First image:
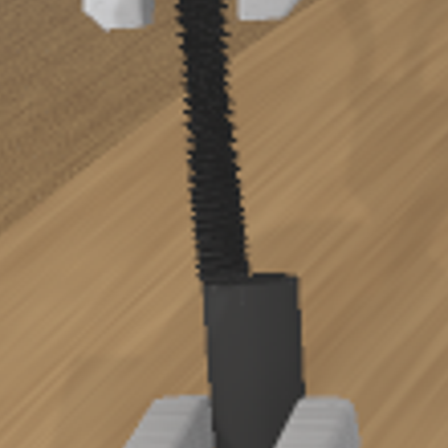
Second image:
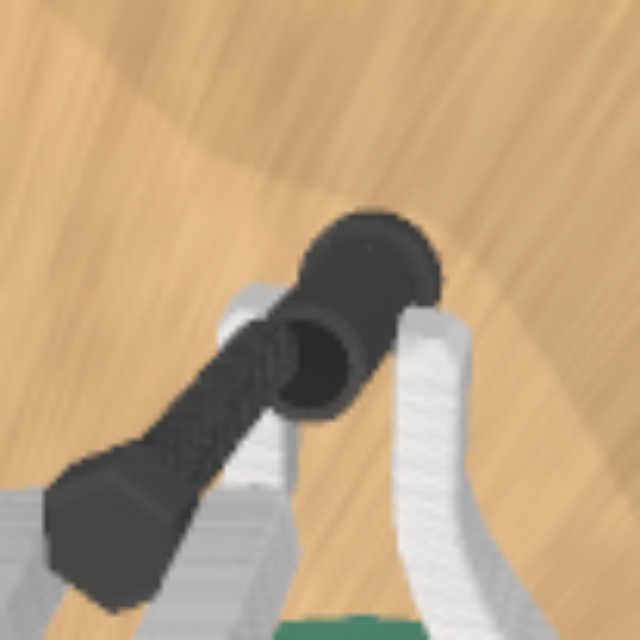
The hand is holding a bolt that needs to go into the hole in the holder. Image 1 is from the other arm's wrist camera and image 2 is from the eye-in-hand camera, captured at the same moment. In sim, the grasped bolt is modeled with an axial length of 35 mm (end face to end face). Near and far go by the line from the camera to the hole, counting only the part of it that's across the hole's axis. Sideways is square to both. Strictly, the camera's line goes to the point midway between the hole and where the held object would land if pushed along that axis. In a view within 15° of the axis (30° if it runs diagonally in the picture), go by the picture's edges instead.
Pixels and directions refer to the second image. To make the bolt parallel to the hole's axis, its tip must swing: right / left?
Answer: left
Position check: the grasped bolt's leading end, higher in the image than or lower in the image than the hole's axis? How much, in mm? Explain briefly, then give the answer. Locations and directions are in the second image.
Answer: Tip at (266, 351), hole at (304, 364)
Gap along the axis ≈ 0.4 mm
Pushed straight in, it lands at (267, 350)
Its miss has a component of 15.6 px up in the image
Scale that way ≈ 12.07 px/mm
Offset = 15.6 / 12.07 = 1.3 mm
Answer: higher, 1.3 mm
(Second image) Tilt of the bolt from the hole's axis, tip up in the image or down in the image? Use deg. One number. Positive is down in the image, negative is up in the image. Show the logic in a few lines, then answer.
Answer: Tip at (266, 351)
30 mm back along its center line: (131, 515)
If it were straight, that would be at (146, 490)
The difference has a component of 25.9 px down in the image
At about 14.45 px/mm, that's 25.9 / 14.45 = 1.8 mm
Its back end leans asin(1.8 / 30) = 3° that way, so its tip points up in the image
Answer: -3
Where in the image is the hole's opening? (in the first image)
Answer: (250, 279)
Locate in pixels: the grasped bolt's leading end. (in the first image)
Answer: (224, 275)
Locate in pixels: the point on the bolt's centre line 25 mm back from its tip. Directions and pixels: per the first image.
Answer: (203, 32)
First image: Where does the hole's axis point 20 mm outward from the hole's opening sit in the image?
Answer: (243, 82)
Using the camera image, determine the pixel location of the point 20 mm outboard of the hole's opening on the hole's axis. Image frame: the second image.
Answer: (235, 452)
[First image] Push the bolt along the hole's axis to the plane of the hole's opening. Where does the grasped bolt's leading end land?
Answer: (224, 279)
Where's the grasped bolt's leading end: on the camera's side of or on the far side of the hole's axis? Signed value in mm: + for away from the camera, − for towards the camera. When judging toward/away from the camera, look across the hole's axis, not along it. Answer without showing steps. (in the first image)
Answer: 1.9
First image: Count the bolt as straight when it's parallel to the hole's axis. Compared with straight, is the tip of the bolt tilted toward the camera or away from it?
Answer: The tip is tilted 3° away from the camera.
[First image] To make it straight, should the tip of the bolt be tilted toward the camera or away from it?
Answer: The tip should be tilted 3° toward the camera.
